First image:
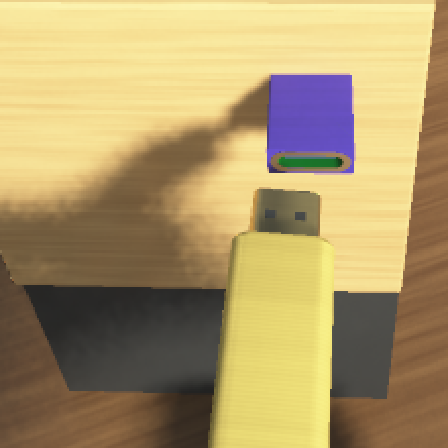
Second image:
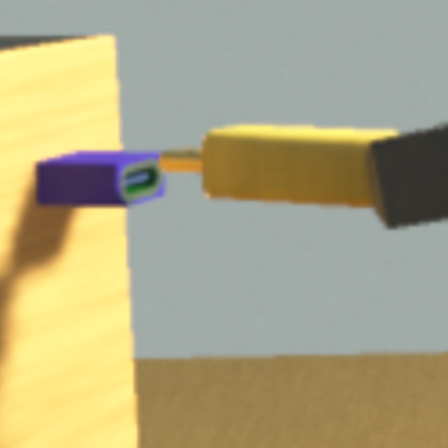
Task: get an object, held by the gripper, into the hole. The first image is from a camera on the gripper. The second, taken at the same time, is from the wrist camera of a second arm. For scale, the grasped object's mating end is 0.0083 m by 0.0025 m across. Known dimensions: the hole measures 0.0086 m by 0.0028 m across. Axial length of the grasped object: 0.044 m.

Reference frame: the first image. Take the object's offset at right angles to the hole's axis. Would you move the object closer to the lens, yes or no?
No

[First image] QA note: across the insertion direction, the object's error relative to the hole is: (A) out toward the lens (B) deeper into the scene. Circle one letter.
A

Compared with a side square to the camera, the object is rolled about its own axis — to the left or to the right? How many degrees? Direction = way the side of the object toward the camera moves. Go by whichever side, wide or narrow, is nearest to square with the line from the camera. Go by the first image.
1° left

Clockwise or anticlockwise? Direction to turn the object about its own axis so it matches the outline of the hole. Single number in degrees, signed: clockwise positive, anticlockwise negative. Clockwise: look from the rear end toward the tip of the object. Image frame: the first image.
-2

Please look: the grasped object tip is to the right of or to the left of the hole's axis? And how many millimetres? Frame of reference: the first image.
2.9 mm left
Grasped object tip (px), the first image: (287, 194)
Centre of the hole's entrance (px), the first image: (310, 161)
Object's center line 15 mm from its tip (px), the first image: (277, 319)
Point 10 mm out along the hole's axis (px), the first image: (310, 234)
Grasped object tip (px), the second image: (175, 158)
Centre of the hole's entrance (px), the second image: (141, 179)
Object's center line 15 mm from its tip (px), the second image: (283, 164)
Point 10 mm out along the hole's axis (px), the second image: (212, 181)
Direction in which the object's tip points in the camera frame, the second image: [-0.91, -0.07, 0.42]
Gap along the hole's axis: 6.5 mm
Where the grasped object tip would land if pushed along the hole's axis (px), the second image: (128, 157)
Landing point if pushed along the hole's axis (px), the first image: (288, 147)

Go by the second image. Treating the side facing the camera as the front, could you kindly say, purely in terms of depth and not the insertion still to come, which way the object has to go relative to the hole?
Toward the back

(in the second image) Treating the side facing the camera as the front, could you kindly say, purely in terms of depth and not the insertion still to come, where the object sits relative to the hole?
In front of it
